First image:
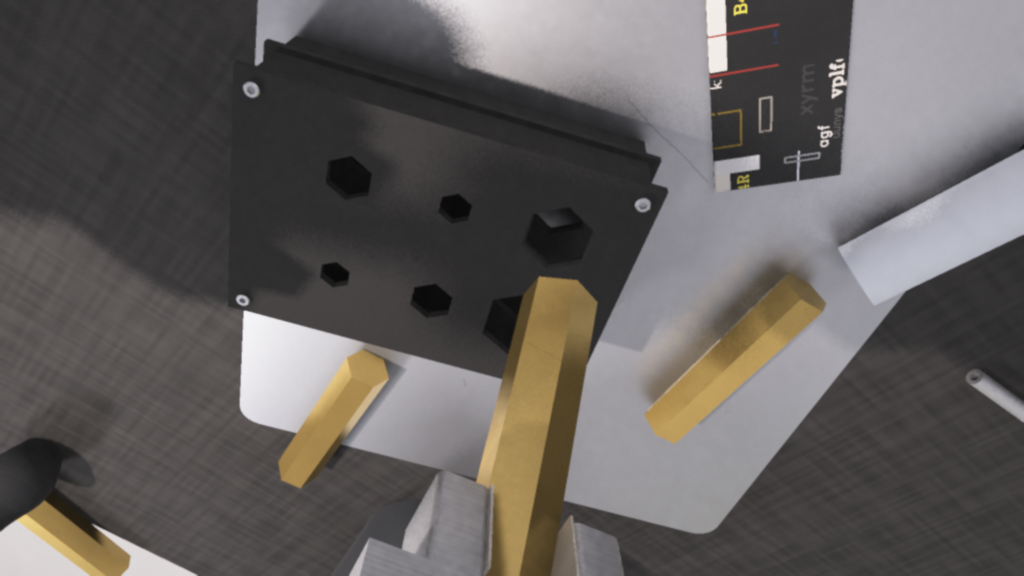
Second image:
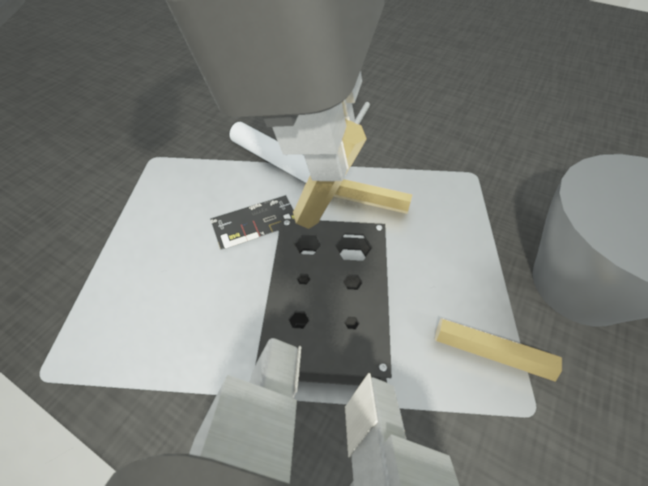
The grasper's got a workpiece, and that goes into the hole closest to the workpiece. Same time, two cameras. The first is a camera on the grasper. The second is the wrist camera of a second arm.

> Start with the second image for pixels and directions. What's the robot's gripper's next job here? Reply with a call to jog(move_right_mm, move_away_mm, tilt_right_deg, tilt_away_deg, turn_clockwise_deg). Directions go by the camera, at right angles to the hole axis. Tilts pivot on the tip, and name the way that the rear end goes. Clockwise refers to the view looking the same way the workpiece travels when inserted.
jog(0.3, -1.4, -19, 5, -10)
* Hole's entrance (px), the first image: (558, 238)
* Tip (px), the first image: (560, 298)
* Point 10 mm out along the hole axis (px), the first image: (557, 256)
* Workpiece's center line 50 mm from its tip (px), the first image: (521, 478)
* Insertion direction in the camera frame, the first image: [0.09, -0.58, 0.81]
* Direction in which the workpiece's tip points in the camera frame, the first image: [0.21, -0.79, 0.58]
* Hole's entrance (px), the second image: (307, 243)
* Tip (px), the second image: (305, 217)
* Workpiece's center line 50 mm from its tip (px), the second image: (329, 171)
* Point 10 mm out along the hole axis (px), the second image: (307, 236)
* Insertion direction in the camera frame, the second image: [0.00, 0.59, 0.81]
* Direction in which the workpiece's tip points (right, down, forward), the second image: [-0.33, 0.51, 0.80]
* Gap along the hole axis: 30 mm
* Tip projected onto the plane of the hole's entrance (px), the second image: (307, 242)
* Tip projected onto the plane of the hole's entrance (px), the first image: (563, 238)
